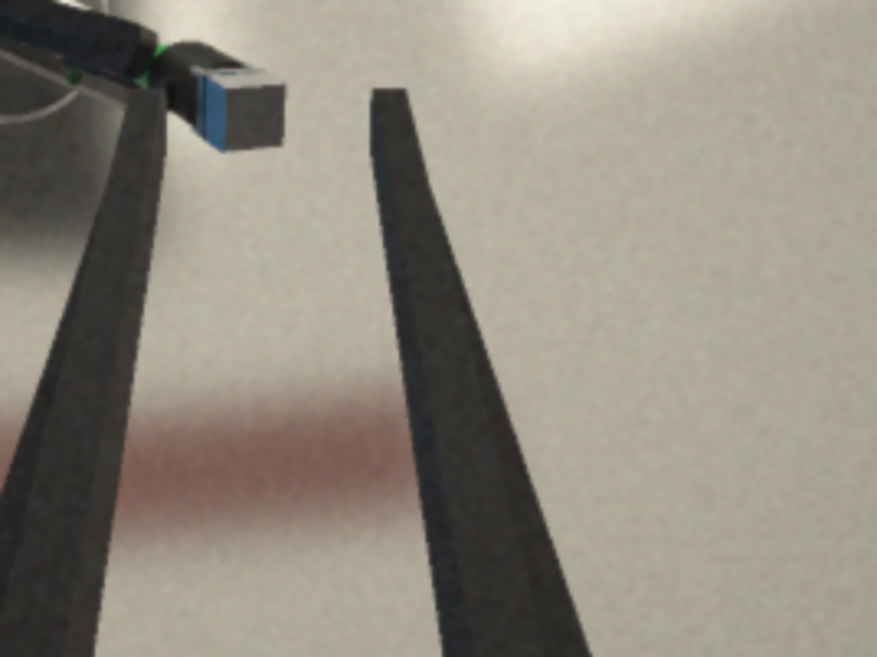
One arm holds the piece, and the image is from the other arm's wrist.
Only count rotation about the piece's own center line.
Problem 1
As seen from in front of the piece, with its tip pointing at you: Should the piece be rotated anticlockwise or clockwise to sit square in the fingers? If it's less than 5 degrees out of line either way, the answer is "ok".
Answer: Clockwise
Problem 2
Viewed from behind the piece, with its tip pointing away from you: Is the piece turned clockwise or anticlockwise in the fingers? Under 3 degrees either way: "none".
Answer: Clockwise
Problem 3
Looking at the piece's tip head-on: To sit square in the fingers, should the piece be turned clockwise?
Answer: Yes
